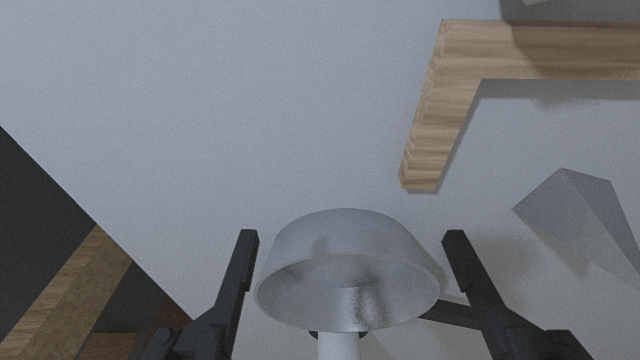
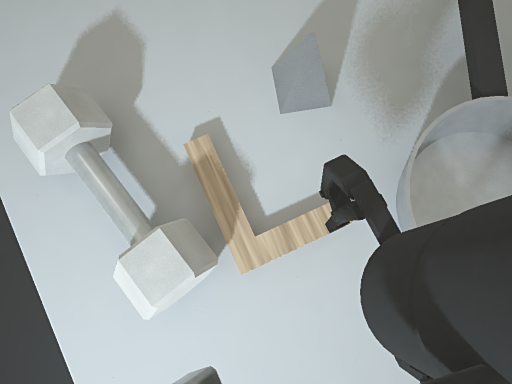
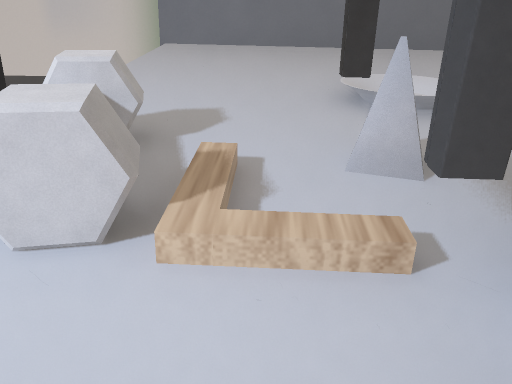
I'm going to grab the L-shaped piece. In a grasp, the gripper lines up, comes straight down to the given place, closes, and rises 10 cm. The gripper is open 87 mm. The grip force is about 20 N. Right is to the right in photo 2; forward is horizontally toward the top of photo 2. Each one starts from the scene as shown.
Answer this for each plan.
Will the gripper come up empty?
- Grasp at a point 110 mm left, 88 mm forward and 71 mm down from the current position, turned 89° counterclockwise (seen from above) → No.
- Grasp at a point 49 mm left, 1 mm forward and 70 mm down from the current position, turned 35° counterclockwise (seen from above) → Yes.
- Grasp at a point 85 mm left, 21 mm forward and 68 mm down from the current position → Yes.
